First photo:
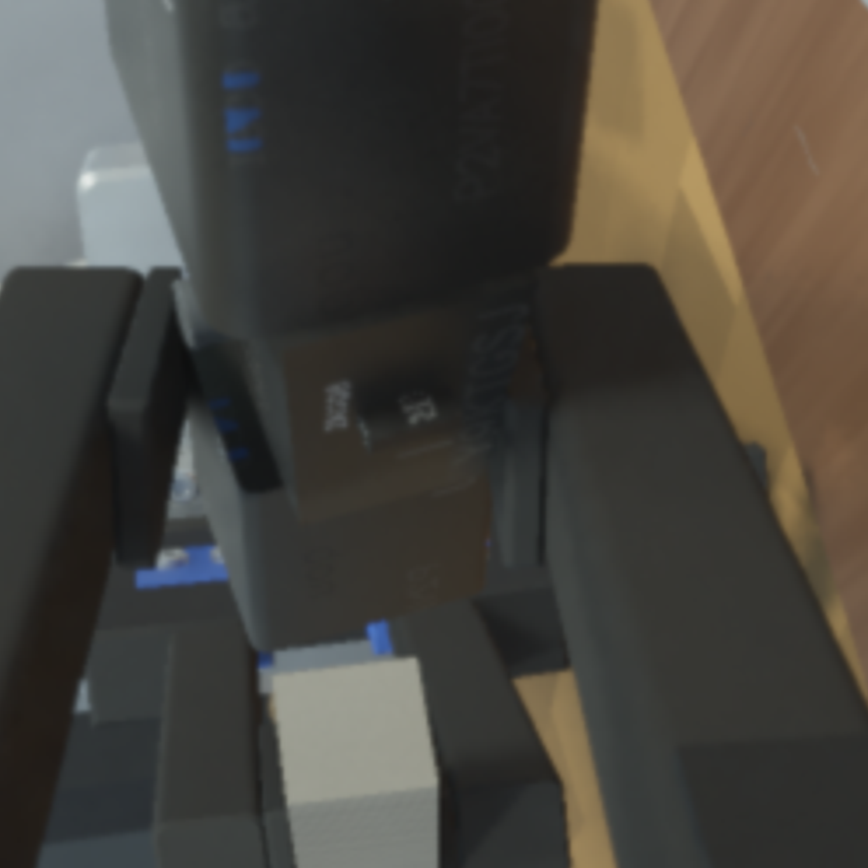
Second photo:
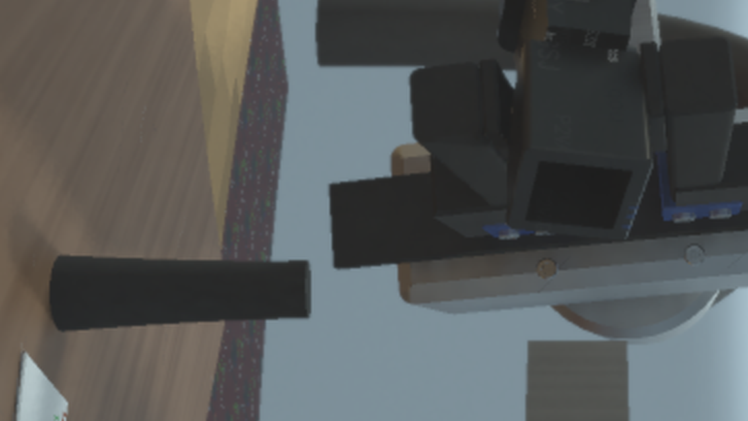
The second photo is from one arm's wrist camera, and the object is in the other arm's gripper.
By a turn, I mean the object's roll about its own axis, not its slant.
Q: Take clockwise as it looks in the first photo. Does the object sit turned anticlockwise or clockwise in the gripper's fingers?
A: anticlockwise

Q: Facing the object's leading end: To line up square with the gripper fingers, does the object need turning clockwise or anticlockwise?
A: anticlockwise

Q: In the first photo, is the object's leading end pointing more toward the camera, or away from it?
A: away

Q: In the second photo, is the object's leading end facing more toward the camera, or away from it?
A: toward

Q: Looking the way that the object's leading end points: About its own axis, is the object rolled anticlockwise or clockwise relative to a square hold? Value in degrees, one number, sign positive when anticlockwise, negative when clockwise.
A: 18
